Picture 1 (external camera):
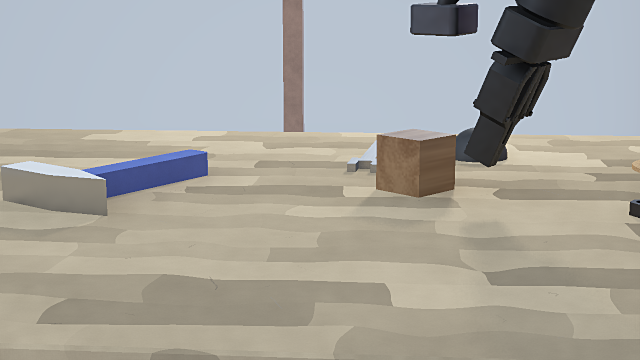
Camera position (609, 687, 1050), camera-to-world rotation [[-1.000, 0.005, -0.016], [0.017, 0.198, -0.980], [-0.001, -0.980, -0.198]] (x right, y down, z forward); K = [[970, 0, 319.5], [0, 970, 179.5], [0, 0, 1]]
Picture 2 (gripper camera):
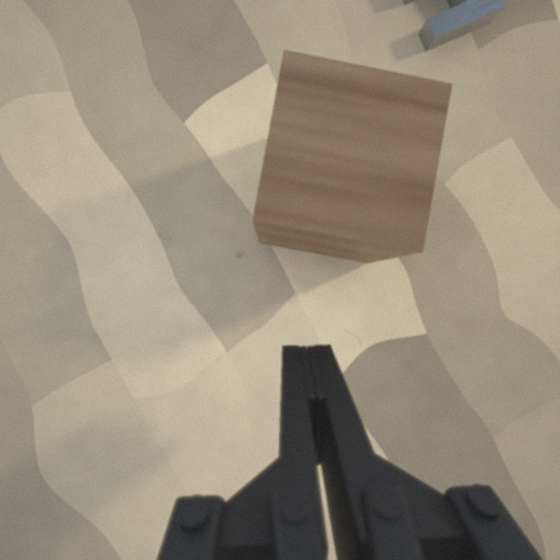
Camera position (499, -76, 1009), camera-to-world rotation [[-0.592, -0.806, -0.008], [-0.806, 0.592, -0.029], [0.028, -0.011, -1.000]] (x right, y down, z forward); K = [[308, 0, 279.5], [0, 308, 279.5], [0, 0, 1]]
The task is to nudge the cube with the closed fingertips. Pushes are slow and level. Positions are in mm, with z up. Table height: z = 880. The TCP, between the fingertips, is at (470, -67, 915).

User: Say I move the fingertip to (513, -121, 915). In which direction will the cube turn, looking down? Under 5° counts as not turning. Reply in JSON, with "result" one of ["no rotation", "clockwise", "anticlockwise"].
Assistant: {"result": "anticlockwise"}

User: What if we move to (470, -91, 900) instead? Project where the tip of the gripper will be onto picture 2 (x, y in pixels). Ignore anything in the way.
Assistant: (353, 324)

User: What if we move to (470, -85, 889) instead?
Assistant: (334, 330)
